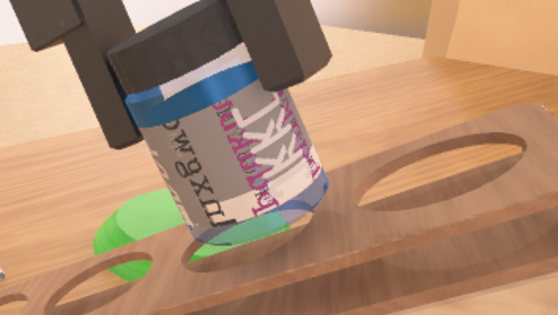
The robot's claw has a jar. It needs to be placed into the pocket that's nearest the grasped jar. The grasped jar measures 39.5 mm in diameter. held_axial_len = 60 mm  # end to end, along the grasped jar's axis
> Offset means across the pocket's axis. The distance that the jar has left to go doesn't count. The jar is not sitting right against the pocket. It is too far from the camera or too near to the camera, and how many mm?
Too near to the camera, by 12.3 mm.
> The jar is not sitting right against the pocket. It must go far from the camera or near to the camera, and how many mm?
Far from the camera, by 12.3 mm.
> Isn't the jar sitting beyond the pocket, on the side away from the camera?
No
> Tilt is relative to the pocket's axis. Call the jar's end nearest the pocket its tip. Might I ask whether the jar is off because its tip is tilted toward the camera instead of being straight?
No
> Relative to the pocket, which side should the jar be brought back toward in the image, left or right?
Left
